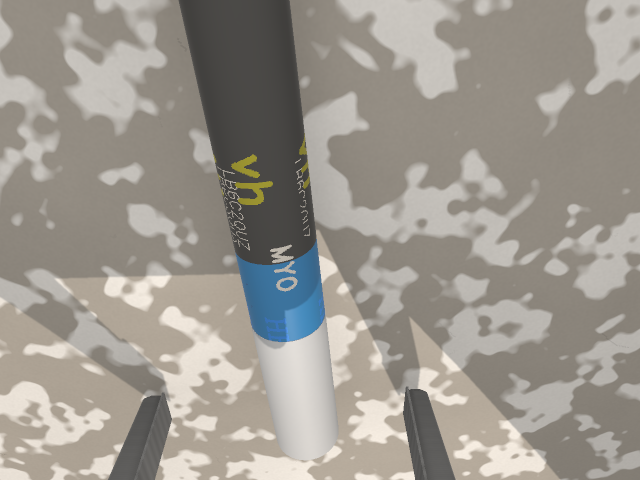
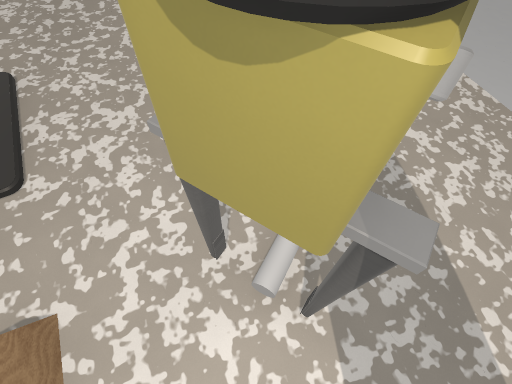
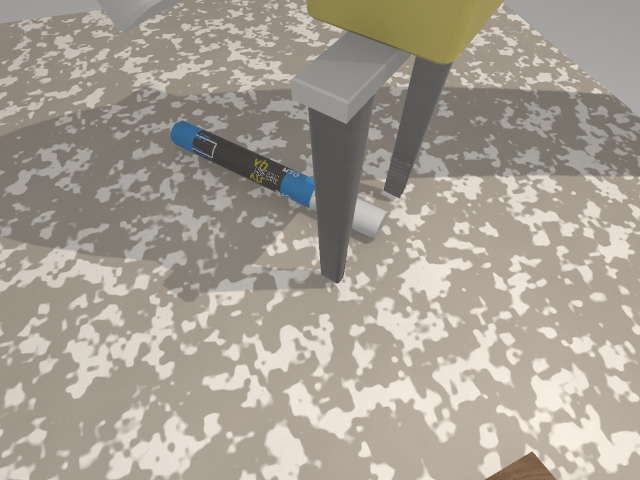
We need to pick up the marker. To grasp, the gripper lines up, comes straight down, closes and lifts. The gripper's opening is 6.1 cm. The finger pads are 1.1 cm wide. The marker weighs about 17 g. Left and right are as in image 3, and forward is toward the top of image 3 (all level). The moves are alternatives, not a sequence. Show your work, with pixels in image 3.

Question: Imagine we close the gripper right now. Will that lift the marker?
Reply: Open fingertips: (334, 272) and (391, 194)
Their height above the table: 0.4 cm
Way in: clear.
The fingers overlap it by 1.2 cm from their tips.
Width at the pads: 1.5 cm
Once gripped, the pads press on it head-on.
Weight: about 17 g
Center of mass: (272, 175), 6.3 cm horizontally from the middle of where it's gripped
The pads can hold that.
Answer: Yes.

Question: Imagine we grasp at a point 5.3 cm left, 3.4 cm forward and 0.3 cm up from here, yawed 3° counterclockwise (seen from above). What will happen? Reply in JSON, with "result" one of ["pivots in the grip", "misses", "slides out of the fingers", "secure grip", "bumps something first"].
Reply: Open fingertips: (238, 215) and (298, 147)
Their height above the table: 0.7 cm
Way in: clear.
The fingers overlap it by 0.9 cm from their tips.
Width at the pads: 1.5 cm
Once gripped, the pads press on it head-on.
Weight: about 17 g
Center of mass: (272, 175), 0.1 cm horizontally from the middle of where it's gripped
The pads can hold that.
Answer: {"result": "secure grip"}
